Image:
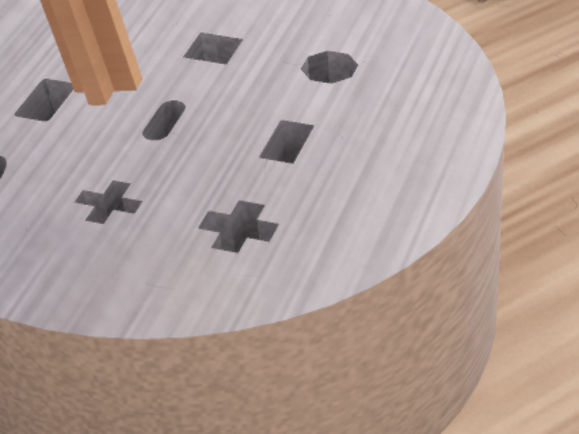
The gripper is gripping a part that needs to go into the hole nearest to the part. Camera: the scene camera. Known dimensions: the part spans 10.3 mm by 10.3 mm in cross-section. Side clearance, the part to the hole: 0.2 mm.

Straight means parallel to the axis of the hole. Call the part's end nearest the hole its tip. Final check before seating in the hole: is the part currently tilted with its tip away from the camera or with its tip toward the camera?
It is tilted with its tip 5° toward the camera.

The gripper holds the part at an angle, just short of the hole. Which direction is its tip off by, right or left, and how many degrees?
Right, 8 degrees

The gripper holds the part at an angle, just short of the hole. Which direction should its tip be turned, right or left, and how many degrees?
Left, 8 degrees

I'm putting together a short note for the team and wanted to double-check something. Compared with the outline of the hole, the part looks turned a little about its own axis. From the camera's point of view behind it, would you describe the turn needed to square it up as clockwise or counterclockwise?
Clockwise

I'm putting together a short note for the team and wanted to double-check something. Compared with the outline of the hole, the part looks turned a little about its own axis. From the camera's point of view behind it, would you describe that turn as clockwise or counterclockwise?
Counterclockwise

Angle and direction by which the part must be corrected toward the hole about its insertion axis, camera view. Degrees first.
6° clockwise

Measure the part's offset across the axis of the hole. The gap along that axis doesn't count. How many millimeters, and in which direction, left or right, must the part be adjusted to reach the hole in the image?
3.6 mm, left
